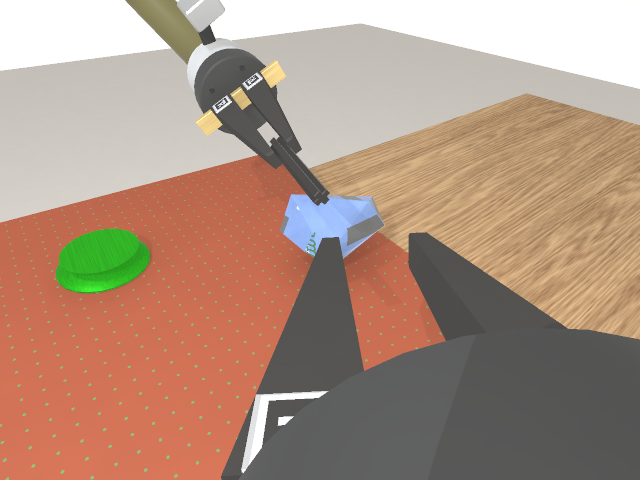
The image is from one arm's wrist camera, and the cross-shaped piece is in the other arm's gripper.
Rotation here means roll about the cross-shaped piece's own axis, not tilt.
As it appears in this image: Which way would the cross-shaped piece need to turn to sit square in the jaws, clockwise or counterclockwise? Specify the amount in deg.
14 deg clockwise
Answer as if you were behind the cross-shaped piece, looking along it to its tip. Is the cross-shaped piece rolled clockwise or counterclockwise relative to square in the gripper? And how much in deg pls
14 deg clockwise
